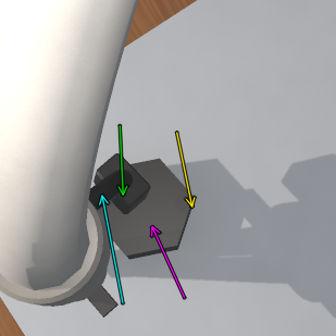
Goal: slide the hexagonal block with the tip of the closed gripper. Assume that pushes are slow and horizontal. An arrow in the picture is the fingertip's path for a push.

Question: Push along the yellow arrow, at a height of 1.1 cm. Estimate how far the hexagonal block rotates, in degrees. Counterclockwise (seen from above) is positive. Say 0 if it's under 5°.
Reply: -17
